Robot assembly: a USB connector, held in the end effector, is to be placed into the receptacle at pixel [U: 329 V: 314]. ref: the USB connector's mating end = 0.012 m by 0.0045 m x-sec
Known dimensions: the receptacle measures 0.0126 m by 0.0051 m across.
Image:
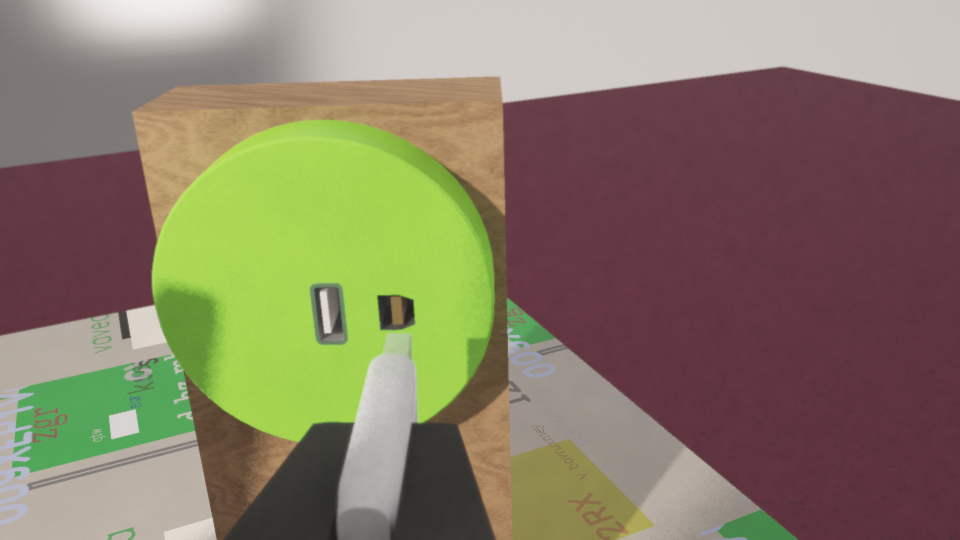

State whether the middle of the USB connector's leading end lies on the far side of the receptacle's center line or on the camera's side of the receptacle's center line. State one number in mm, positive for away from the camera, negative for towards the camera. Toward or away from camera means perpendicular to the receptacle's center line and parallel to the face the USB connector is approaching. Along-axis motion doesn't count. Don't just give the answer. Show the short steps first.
Tip at (400, 361), receptacle at (329, 314)
Gap along the axis ≈ 20.2 mm
Pushed straight in, it lands at (409, 313)
Its miss has a component of 22.3 px towards the camera
Scale that way ≈ 4.26 px/mm
Offset = 22.3 / 4.26 = 5.2 mm
Answer: -5.2
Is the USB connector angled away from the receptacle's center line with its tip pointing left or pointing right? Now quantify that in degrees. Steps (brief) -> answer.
Tip at (400, 361)
30 mm back along its center line: (382, 457)
If it were straight, that would be at (382, 457)
The difference has a component of 0.0 px right
At about 6.49 px/mm, that's 0.0 / 6.49 = 0.0 mm
Its tail end leans asin(0.0 / 30) = 0° that way
Answer: 0°
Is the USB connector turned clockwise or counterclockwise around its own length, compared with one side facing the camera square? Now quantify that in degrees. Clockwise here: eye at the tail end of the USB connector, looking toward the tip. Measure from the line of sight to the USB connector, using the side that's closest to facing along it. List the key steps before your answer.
Across its tip, its midline runs from (388, 361) to (412, 361)
Square to the camera, that would run from (388, 359) to (412, 363)
So it's rolled about 11° counterclockwise
Answer: Counterclockwise, 11°
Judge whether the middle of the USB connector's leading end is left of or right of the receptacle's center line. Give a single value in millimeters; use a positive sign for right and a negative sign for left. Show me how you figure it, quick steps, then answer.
Tip at (400, 361), receptacle at (329, 314)
Gap along the axis ≈ 20.2 mm
Pushed straight in, it lands at (409, 313)
Its miss has a component of 76.9 px right
Scale that way ≈ 4.81 px/mm
Offset = 76.9 / 4.81 = 16.0 mm
Answer: +16.0
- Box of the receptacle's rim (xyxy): [313, 286, 344, 341]
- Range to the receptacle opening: 17.8 cm
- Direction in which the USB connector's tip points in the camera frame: [0.00, -0.39, 0.92]
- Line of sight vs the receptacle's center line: 28°
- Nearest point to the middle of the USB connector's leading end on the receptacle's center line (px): (310, 362)
